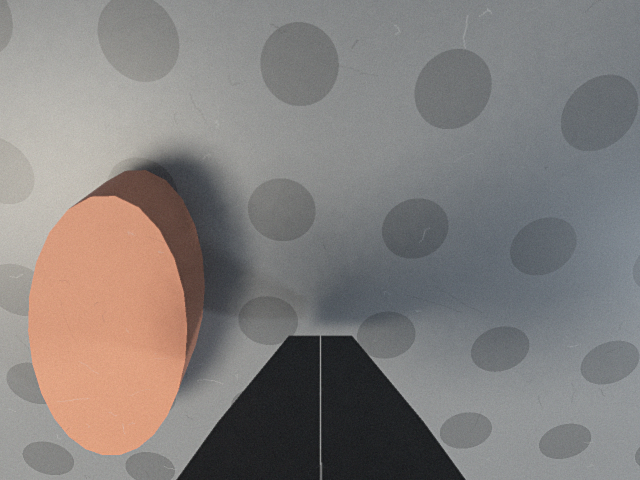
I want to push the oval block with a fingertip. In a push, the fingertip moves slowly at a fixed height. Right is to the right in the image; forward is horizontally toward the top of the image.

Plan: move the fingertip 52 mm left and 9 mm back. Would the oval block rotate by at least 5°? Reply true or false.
true
